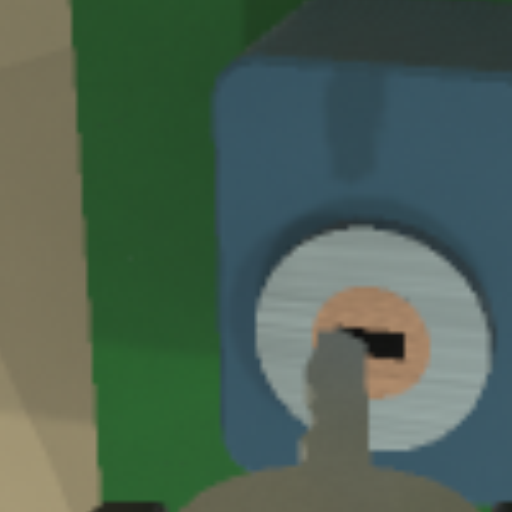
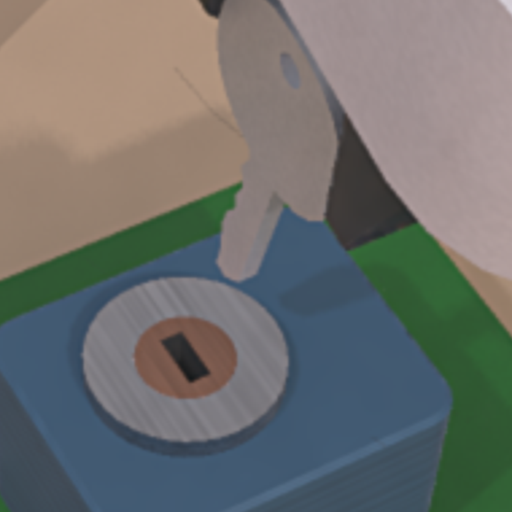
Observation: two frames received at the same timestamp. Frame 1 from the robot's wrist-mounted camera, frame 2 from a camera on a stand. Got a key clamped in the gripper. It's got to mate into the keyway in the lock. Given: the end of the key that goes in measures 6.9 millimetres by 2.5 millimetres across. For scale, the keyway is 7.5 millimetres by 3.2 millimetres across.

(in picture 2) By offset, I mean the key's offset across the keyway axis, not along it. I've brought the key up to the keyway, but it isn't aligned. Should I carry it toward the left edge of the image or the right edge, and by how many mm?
The left edge, 4.5 mm
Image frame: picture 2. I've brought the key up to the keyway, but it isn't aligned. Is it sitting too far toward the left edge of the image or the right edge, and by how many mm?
The right edge, 4.5 mm
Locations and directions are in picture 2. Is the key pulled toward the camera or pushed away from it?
pushed
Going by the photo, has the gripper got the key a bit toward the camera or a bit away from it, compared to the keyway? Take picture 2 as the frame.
A bit away from the camera, 3.9 mm.
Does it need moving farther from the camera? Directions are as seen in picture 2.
No.
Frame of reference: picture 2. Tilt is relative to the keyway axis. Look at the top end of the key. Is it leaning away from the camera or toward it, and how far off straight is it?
Toward the camera, 14 degrees
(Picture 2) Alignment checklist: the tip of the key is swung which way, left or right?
left
